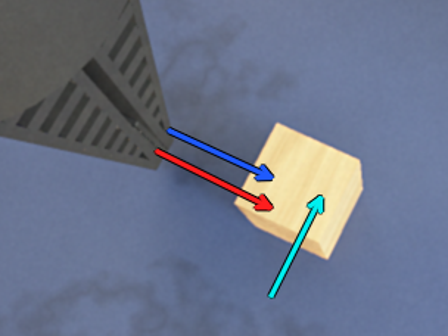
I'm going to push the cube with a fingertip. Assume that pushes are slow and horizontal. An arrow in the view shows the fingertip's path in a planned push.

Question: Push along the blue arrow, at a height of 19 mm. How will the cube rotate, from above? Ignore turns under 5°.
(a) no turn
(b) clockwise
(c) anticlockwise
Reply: a
